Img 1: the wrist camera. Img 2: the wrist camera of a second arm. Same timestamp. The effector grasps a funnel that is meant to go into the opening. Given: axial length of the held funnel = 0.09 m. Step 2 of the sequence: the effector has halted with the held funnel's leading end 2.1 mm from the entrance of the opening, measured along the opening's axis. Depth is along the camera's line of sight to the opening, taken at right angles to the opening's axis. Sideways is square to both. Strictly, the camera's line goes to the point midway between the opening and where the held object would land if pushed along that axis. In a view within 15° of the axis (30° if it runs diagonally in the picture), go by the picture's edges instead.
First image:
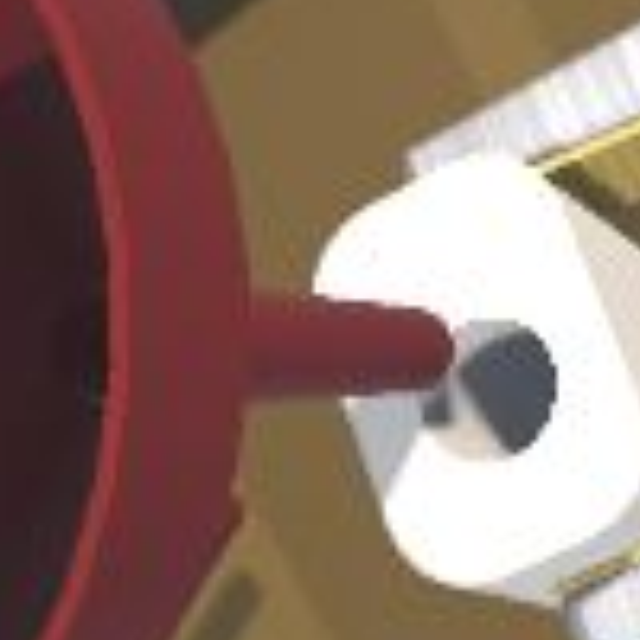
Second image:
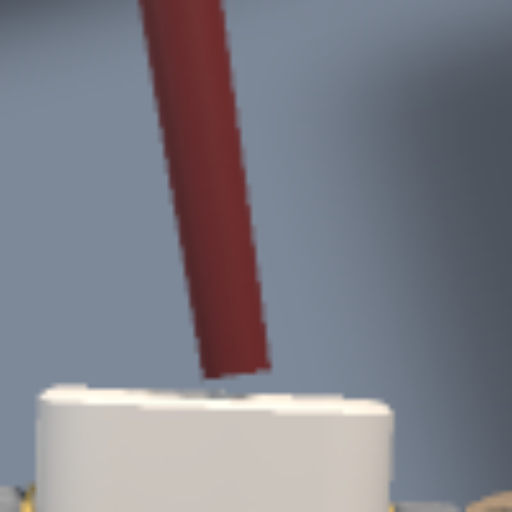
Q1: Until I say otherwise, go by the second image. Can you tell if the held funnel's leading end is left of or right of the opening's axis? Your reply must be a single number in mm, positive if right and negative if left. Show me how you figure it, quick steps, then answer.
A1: Tip at [237, 375], opening at [186, 395]
Gap along the axis ≈ 2.1 mm
Pushed straight in, it lands at [236, 395]
Its miss has a component of 49.2 px right
Scale that way ≈ 9.97 px/mm
Offset = 49.2 / 9.97 = 4.9 mm
=> +4.9
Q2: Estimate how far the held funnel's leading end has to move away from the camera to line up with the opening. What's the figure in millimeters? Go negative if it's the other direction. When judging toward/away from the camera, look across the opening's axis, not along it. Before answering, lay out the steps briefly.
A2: The second image: tip at [237, 375], opening at [186, 395]
The first image: tip at [414, 349], opening at [487, 390]
Let g be the gap along the axis, d the offset away from the second image's camera, and s the offset to the right in the second image
s ≈ 4.9 mm
In the second image it looks 2.3 mm out along the axis: 1.0 g + 0.03 d = 2.3
In the first image it looks -0.5 mm across the axis (down is positive): 0.7 d - 0.72 s = -0.5
Solving: g = 2.2 mm, d = 4.3 mm
=> -4.3
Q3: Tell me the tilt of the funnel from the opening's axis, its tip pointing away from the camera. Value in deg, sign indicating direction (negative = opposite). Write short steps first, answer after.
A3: If it were straight, the funnel would be seen about 89° from end-on
It's seen about 89° from end-on
Its tail end leans 89 - 89 = 0°
=> 0
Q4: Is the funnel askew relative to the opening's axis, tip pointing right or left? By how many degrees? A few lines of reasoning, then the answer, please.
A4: Tip at [237, 375]
30 mm back along its center line: [192, 80]
If it were straight, that would be at [250, 75]
The difference has a component of 57.8 px left
At about 9.98 px/mm, that's 57.8 / 9.98 = 5.8 mm
Its tail end leans asin(5.8 / 30) = 11° that way, so its tip points right
=> 11° right
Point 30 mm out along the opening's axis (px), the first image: [314, 312]
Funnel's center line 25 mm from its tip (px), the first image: [280, 346]
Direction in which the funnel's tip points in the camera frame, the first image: [0.39, -0.09, 0.92]
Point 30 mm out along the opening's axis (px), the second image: [199, 88]
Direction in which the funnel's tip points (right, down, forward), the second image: [0.15, 0.99, 0.05]
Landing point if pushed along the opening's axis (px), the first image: [424, 354]
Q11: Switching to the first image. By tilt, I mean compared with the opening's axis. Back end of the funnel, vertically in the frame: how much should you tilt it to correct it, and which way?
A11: 8°, up
